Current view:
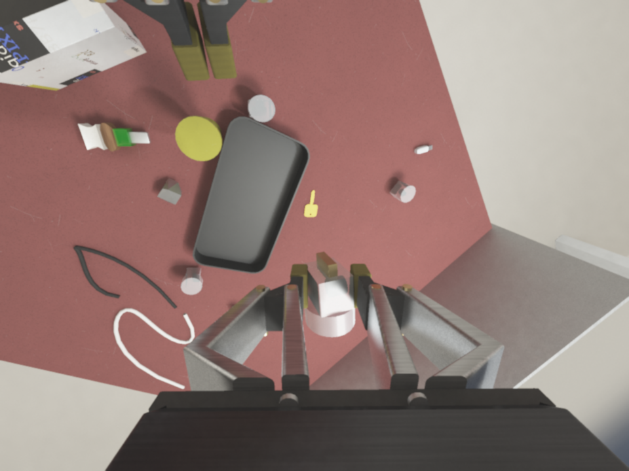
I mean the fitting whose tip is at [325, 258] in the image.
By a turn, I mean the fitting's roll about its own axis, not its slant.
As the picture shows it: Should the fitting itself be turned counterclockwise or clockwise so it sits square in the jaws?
Clockwise
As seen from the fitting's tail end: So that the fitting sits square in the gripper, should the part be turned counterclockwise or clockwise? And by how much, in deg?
18 degrees counterclockwise
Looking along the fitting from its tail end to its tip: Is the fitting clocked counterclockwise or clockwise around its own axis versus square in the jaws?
Clockwise
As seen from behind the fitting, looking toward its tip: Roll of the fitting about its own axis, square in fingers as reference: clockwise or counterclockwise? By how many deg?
18 degrees clockwise
